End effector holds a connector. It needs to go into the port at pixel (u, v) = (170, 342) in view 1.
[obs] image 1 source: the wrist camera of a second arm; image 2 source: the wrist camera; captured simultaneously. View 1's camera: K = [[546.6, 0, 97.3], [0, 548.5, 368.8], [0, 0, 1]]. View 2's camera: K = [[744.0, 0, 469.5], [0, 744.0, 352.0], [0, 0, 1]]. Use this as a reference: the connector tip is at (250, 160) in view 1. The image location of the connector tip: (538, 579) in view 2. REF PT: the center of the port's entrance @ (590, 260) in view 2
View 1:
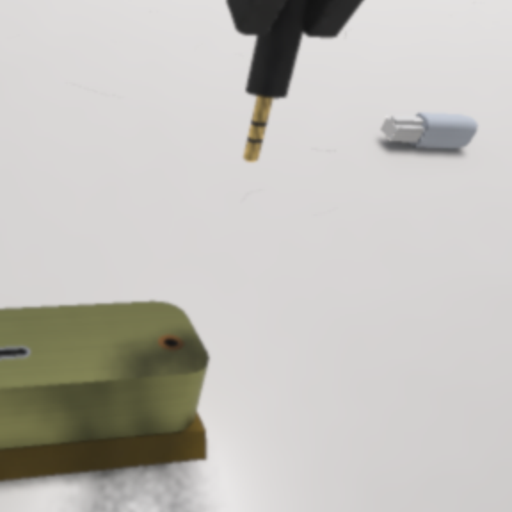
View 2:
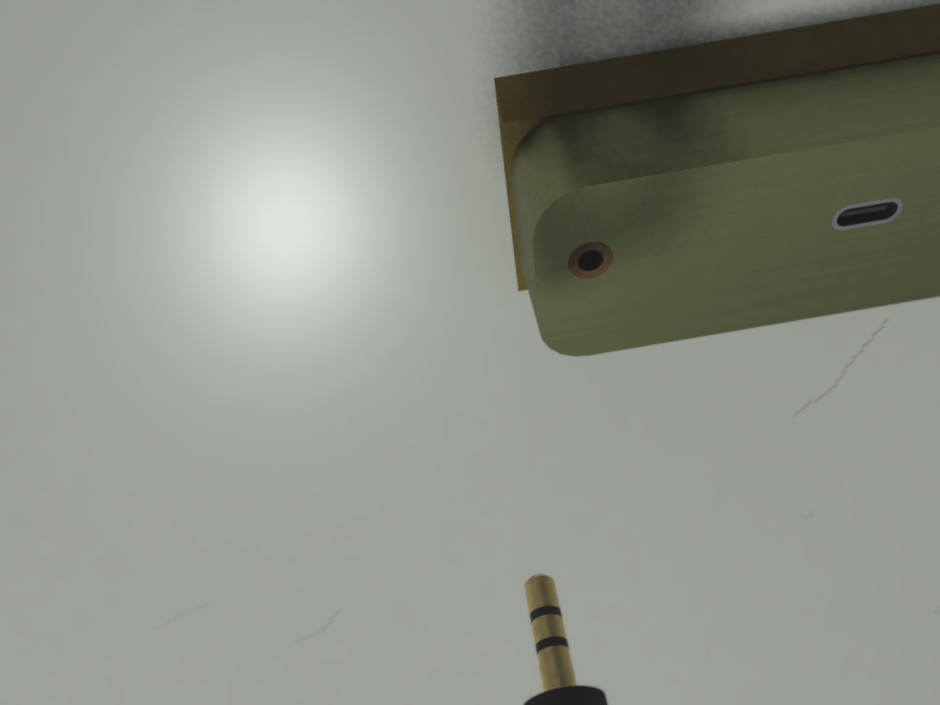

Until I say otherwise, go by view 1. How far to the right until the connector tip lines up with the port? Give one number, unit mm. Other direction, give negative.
-10
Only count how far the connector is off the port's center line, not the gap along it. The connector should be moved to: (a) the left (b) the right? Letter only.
a
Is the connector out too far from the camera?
Yes
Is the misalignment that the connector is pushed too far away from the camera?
Yes
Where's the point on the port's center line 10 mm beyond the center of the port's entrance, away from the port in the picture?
(177, 309)
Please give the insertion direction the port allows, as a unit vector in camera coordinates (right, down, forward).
[-0.06, 0.77, 0.63]
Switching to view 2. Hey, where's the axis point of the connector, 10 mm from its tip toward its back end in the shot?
(555, 664)
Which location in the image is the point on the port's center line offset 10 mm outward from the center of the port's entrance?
(607, 305)
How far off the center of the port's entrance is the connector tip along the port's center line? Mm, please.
41 mm
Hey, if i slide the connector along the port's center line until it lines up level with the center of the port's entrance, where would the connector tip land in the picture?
(489, 337)
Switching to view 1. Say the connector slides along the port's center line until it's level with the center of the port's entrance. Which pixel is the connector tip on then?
(214, 313)
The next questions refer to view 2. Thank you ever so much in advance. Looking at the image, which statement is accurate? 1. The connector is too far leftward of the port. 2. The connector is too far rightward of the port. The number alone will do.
1
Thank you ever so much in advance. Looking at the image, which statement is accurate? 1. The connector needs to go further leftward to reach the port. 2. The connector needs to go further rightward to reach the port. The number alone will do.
2
